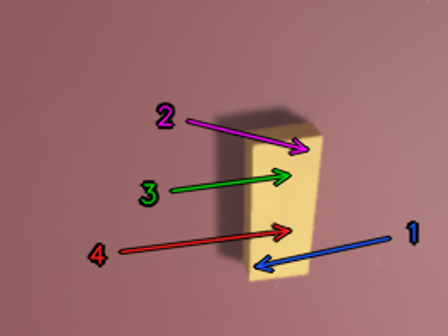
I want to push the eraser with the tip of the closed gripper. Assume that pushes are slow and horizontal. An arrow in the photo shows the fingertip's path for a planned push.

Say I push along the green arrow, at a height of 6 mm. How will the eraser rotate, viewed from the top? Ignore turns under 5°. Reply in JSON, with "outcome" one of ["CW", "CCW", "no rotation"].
{"outcome": "CW"}
